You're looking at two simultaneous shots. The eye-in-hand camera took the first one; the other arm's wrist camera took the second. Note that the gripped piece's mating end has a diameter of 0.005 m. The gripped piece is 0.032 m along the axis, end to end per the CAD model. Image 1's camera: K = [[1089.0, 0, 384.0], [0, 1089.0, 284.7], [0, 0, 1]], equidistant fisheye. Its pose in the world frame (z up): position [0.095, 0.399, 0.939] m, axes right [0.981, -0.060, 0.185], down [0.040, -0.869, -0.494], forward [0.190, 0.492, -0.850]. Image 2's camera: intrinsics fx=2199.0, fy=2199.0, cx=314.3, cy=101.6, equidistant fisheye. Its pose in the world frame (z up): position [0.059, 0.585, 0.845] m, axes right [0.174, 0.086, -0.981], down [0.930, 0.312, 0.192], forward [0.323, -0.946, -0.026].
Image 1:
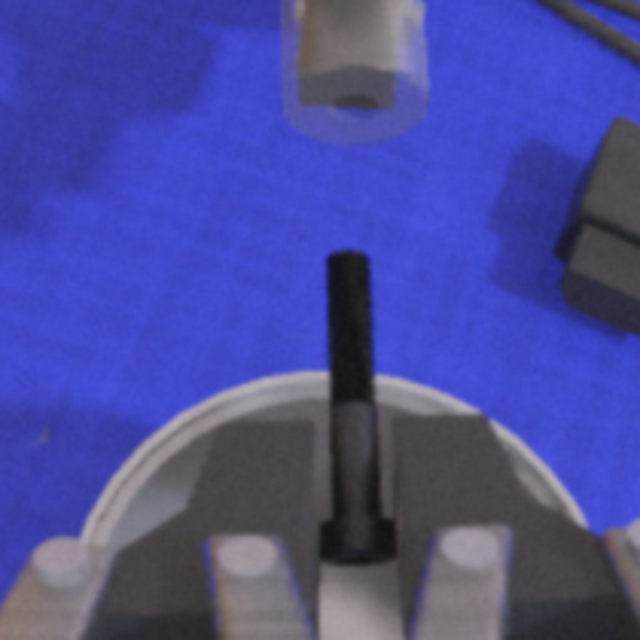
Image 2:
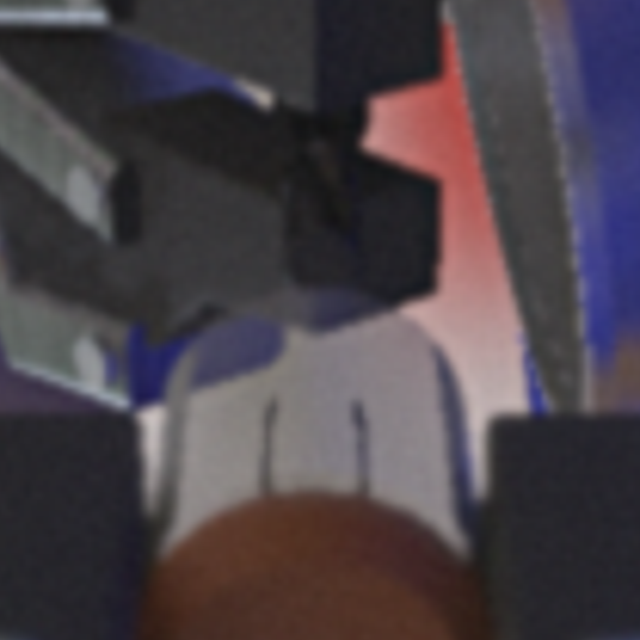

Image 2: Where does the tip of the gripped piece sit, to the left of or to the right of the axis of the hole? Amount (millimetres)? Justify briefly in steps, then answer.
Tip at (321, 266), hole at (314, 423)
Gap along the axis ≈ 18.6 mm
Pushed straight in, it lands at (322, 400)
Its miss has a component of 7.5 px to the right
Scale that way ≈ 18.16 px/mm
Offset = 7.5 / 18.16 = 0.4 mm
Answer: right, 0.4 mm
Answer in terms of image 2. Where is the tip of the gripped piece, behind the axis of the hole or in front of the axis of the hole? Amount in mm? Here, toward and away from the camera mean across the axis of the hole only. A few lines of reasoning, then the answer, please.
Image 2: tip at (321, 266), hole at (314, 423)
Image 1: tip at (347, 258), hole at (355, 108)
Let g be the gap along the axis, d the offset away from image 2's camera, and s the offset to the right in image 2
s ≈ 0.4 mm
In image 2 it looks 9.8 mm out along the axis: 0.46 g - 0.89 d = 9.8
In image 1 it looks 15.7 mm out along the axis: 0.83 g + 0.01 d + 0.56 s = 15.7
Solving: g = 18.7 mm, d = -1.4 mm
Answer: in front, 1.4 mm
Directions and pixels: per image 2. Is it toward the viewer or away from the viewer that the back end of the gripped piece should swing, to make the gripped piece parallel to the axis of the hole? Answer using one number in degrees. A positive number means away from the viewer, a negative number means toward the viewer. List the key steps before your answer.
Tip at (321, 266)
20 mm back along its center line: (320, 154)
If it were straight, that would be at (320, 154)
The difference has a component of 0.1 px away from the viewer
At about 13.15 px/mm, that's 0.1 / 13.15 = 0.0 mm
Its back end leans asin(0.0 / 20) = 0° that way
Answer: 0
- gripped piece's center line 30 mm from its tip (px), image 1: (358, 542)
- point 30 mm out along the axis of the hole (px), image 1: (365, 358)
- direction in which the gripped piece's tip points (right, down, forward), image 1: [-0.04, -0.91, 0.41]
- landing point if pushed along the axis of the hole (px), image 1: (343, 110)
